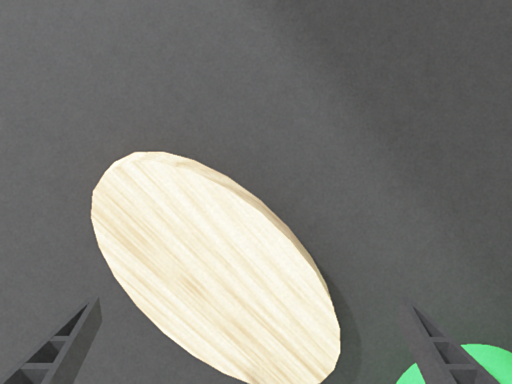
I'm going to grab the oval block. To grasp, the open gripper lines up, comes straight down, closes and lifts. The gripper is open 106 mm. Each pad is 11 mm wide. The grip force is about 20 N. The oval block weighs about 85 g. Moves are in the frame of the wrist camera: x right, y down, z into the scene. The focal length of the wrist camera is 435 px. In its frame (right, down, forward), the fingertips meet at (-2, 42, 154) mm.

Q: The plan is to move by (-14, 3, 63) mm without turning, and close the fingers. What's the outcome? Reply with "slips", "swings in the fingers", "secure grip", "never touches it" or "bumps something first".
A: secure grip

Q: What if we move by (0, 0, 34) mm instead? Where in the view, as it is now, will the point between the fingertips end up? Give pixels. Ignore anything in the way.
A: (251, 288)

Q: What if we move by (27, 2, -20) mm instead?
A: (337, 333)

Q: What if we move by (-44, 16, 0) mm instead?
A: (126, 353)

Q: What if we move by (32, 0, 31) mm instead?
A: (326, 288)
